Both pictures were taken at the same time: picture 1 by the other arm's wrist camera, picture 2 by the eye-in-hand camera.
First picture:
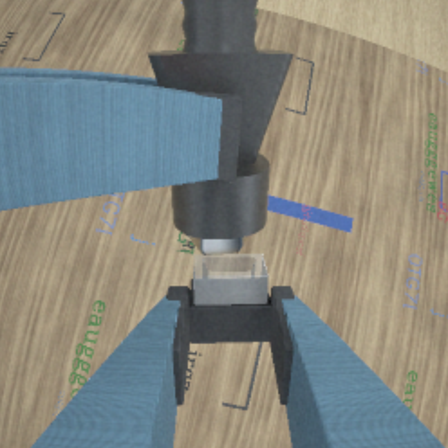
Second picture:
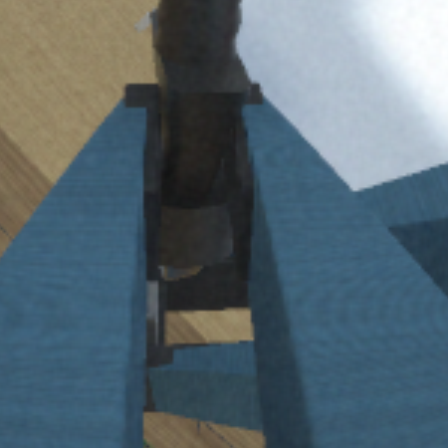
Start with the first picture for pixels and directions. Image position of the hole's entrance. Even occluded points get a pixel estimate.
[229, 264]

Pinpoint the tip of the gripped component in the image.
[219, 247]

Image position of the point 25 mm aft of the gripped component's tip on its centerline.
[219, 158]

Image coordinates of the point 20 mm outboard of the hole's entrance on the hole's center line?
[230, 202]

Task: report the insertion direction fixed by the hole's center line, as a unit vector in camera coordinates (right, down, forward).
[0.00, 0.88, 0.48]

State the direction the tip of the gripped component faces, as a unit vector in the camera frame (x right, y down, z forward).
[0.00, 0.84, 0.55]

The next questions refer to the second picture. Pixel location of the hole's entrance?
[124, 284]

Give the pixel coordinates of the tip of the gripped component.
[177, 258]

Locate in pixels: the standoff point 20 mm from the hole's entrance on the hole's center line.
[119, 218]

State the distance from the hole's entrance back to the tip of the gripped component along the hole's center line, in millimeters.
12

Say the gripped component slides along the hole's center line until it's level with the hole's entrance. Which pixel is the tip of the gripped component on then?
[178, 295]

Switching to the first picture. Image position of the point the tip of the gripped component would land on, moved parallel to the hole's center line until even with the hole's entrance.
[219, 284]

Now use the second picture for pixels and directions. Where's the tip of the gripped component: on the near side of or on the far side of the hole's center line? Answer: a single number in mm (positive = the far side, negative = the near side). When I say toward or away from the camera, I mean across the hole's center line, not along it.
-4

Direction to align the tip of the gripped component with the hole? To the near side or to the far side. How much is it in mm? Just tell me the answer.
4 mm to the far side

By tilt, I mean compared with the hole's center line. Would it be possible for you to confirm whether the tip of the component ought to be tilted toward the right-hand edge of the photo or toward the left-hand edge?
It ought to be tilted toward the right-hand edge.

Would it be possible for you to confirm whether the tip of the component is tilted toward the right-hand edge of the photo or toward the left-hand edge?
It is tilted toward the left-hand edge.

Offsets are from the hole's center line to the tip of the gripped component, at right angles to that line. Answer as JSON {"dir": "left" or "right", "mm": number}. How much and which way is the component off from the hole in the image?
{"dir": "right", "mm": 12}

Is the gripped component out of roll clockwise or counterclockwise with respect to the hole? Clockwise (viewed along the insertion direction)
counterclockwise

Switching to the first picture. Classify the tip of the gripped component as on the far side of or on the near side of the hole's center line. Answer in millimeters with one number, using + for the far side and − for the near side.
-12
